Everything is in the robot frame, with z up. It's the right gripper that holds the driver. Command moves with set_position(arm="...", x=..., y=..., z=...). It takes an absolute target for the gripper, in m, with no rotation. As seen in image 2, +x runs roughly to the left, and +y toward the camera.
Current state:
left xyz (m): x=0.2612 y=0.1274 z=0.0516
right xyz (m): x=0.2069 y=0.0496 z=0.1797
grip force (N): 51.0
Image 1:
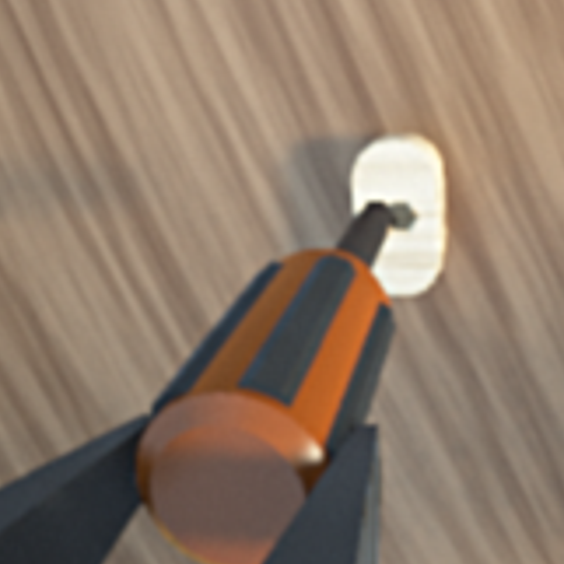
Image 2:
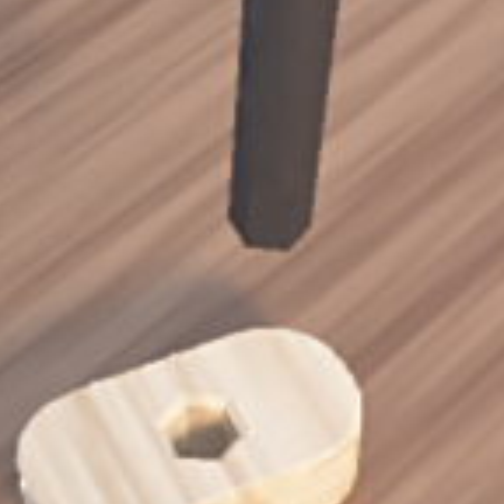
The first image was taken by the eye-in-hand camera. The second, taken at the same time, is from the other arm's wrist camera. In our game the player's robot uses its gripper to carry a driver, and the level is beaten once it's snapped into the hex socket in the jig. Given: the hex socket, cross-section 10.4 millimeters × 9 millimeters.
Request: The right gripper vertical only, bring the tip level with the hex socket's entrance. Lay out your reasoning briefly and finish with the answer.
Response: Now at x=0.2069 y=0.0496 z=0.1797
Move by x=0.0000 y=0.0000 z=-0.0326
x: 0.2069 + 0.0000 = 0.2069
y: 0.0496 + 0.0000 = 0.0496
z: 0.1797 - 0.0326 = 0.1471
Final answer: set_position(arm="right", x=0.2069, y=0.0496, z=0.1471)

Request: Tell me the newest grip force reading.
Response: 51.0 N
